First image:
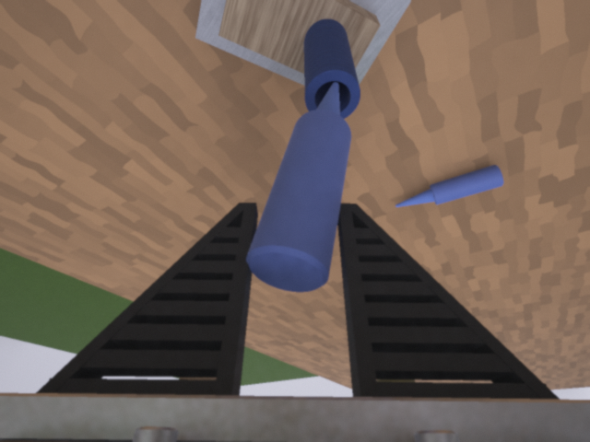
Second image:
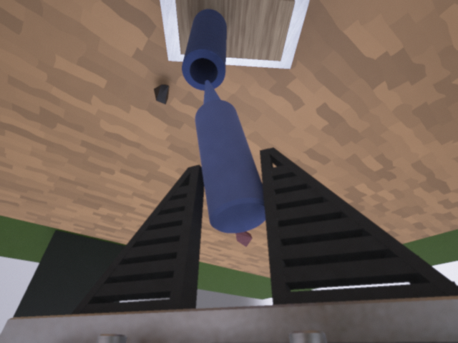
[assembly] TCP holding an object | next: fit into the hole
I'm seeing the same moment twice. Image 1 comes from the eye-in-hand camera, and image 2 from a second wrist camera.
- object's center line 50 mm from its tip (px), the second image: (223, 146)
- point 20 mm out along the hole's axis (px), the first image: (336, 128)

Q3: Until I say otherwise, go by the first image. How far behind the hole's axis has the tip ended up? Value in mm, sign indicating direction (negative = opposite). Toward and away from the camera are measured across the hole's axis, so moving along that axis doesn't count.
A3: -5

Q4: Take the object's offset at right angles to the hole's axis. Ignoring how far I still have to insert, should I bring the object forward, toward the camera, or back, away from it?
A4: I should bring it back.

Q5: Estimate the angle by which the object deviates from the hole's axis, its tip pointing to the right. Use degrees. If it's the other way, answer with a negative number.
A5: 11
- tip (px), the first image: (335, 85)
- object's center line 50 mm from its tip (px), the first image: (311, 174)
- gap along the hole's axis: 0 mm
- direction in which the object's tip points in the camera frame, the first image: [0.21, -0.77, 0.61]

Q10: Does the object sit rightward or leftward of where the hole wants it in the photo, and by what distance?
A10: Rightward, 2 mm

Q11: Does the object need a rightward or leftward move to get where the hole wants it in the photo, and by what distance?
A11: Leftward, 2 mm
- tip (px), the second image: (207, 82)
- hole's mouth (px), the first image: (332, 98)
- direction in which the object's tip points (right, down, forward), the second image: [-0.18, -0.73, 0.66]
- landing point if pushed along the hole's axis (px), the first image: (335, 84)
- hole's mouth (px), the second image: (203, 71)
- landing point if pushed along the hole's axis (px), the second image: (207, 81)
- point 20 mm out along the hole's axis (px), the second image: (200, 95)

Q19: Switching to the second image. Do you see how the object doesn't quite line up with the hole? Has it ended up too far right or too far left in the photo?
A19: It's ended up too far right.

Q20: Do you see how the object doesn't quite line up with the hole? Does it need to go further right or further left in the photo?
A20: It needs to go further left.

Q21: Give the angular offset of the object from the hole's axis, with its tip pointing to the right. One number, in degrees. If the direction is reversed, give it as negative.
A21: -10
